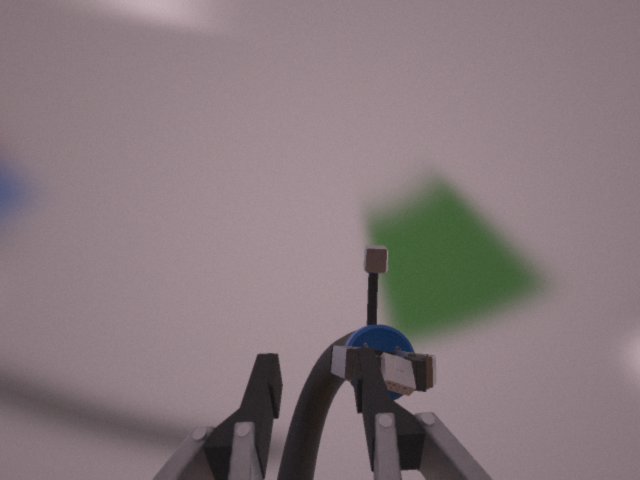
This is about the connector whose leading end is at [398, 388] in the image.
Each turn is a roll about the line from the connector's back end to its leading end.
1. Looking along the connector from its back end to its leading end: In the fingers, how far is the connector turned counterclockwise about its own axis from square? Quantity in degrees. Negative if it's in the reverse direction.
16

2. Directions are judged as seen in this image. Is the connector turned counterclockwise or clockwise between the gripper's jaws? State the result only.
Clockwise

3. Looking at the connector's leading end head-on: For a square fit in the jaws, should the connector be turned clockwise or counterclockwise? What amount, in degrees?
Counterclockwise, 16°
